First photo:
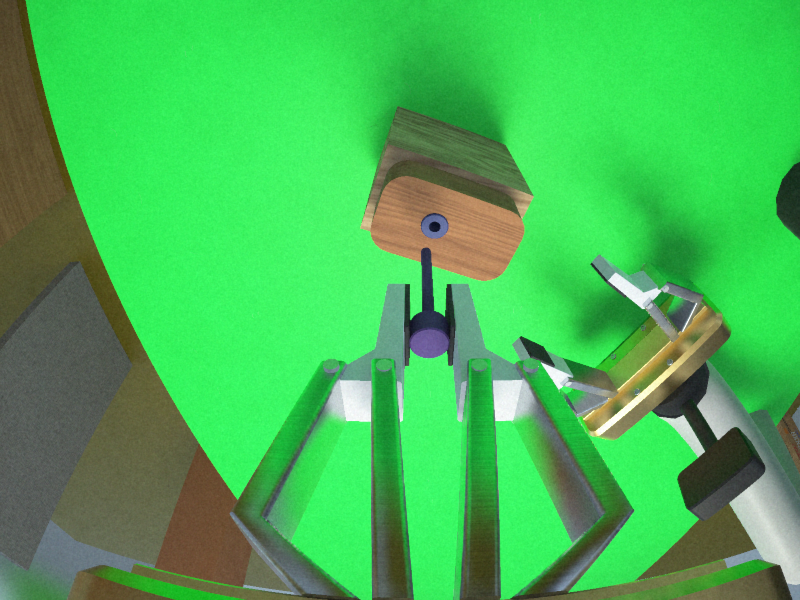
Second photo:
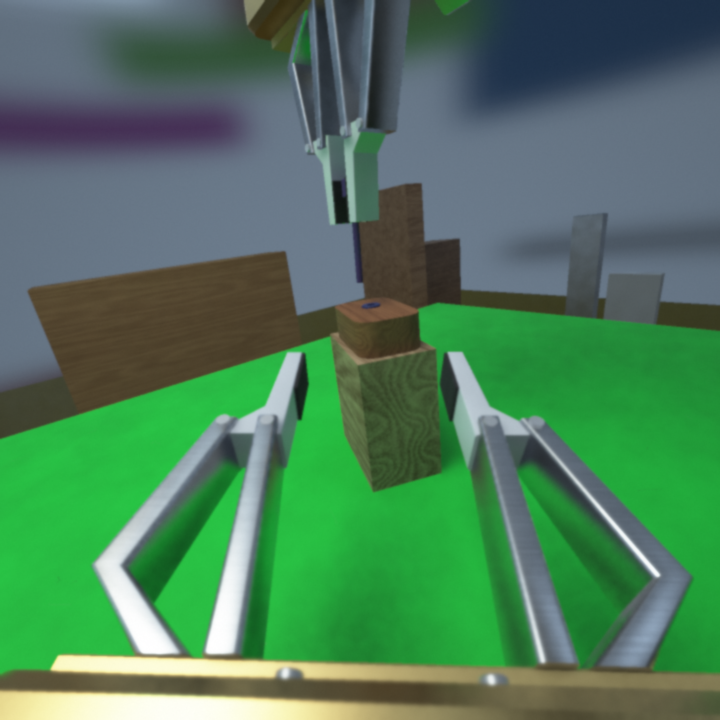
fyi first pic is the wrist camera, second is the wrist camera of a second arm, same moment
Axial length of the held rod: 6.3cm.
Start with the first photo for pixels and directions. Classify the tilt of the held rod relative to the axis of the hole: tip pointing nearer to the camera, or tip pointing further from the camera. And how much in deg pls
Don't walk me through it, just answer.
1.9° further

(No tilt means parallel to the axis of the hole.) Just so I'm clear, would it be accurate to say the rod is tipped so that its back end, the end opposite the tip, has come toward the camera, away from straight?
Yes

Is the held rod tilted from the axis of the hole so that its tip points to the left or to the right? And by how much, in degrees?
1.1° left

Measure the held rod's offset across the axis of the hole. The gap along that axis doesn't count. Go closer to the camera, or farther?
Closer.

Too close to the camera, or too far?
Too far.
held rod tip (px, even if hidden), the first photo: [426, 251]
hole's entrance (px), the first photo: [434, 226]
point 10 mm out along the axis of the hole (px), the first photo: [435, 237]
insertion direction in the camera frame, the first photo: [0.05, -0.60, 0.80]
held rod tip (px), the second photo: [359, 282]
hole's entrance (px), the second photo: [370, 304]
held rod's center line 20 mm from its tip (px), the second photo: [357, 251]
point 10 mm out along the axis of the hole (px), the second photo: [369, 289]
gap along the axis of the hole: 15.4 mm
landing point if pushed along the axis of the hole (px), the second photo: [362, 305]
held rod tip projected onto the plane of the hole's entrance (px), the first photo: [425, 235]
